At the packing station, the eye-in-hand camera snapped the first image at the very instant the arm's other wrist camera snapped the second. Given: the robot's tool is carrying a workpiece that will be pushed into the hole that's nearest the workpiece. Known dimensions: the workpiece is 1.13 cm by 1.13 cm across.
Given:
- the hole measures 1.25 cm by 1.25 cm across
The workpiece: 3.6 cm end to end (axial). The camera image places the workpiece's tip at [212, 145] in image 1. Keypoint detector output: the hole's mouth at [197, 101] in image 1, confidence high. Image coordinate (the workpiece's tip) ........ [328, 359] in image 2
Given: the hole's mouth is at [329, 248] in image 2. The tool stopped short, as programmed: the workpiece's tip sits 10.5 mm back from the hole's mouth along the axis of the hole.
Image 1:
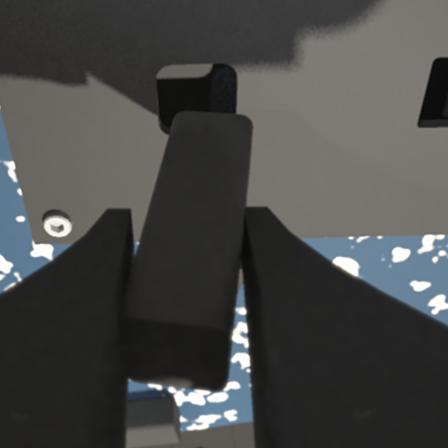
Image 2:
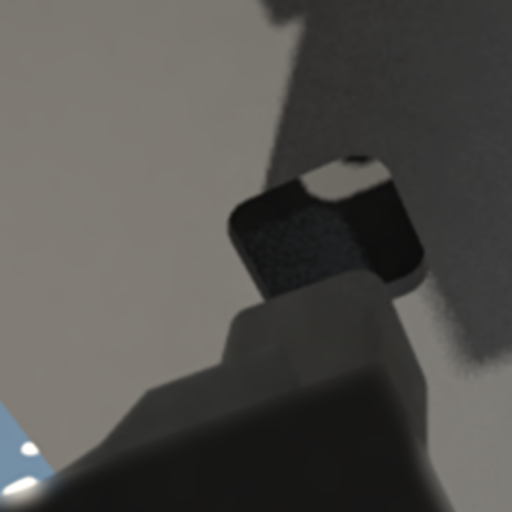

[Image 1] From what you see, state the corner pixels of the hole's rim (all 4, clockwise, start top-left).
[154, 65], [238, 62], [236, 134], [159, 136]
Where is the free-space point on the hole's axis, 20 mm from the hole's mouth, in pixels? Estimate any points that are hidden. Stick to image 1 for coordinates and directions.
[200, 176]
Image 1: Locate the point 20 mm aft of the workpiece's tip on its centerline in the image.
[194, 243]
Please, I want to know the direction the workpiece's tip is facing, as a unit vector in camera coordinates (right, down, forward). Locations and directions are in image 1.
[0.16, -0.67, 0.73]
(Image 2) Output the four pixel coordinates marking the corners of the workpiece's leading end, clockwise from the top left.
[219, 317], [375, 261], [435, 400], [286, 448]
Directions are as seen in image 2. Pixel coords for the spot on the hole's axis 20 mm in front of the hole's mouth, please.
[345, 418]
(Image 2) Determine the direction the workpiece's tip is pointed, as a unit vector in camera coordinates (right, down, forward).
[0.10, -0.55, 0.83]
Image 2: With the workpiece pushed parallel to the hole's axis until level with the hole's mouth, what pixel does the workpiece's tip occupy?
[321, 276]
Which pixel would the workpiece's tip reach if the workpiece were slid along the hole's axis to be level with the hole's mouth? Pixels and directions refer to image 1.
[209, 109]
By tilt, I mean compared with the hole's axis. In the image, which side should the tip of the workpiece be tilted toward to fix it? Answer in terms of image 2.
Left
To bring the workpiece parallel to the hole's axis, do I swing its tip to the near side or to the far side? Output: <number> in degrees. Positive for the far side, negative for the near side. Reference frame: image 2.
-7.2
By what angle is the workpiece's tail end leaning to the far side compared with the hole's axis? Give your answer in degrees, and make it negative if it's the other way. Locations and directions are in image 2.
-7.2
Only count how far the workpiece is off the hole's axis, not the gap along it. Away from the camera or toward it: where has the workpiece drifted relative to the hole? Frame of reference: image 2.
Away from it
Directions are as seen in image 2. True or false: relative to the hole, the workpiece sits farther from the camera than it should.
True
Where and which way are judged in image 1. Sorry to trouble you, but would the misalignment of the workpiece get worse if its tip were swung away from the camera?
No
